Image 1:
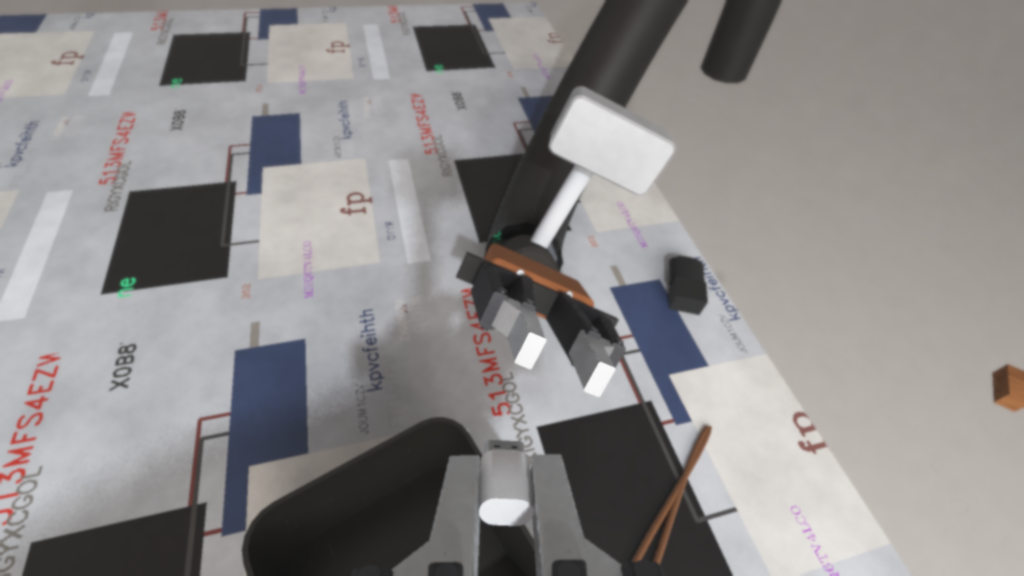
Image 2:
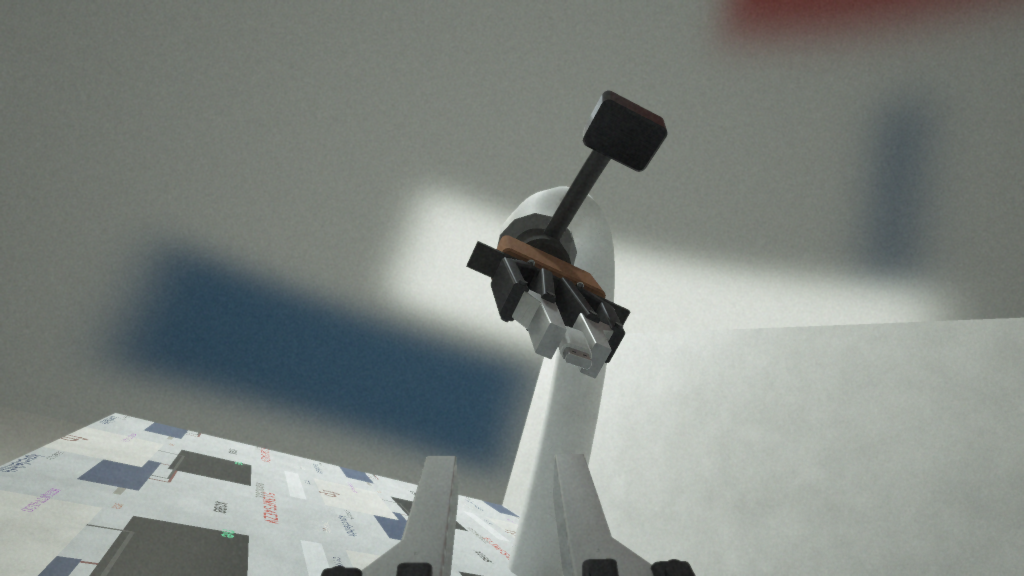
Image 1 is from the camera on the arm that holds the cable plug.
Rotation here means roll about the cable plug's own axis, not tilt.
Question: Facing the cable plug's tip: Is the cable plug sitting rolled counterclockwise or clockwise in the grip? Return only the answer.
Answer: counterclockwise
